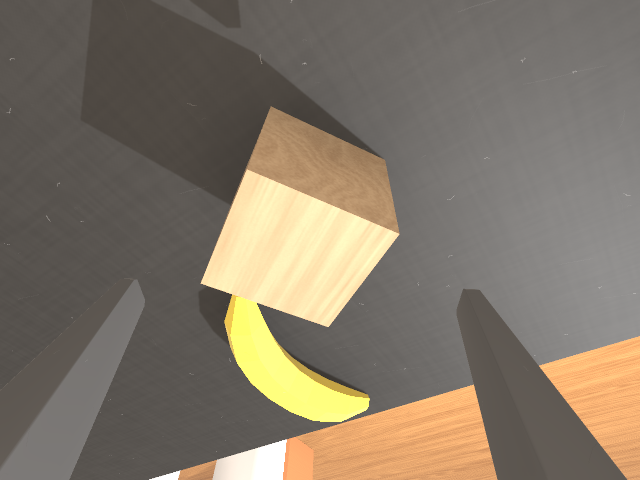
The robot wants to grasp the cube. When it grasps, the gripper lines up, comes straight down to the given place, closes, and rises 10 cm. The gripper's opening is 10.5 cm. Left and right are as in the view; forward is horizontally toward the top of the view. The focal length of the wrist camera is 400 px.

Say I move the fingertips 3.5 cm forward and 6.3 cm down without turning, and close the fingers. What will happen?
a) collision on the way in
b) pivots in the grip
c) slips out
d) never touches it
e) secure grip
c

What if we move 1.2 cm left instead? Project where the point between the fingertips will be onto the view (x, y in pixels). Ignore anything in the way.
(263, 293)

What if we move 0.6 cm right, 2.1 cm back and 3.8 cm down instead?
(320, 266)

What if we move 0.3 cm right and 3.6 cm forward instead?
(305, 201)

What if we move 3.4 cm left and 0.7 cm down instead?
(203, 277)
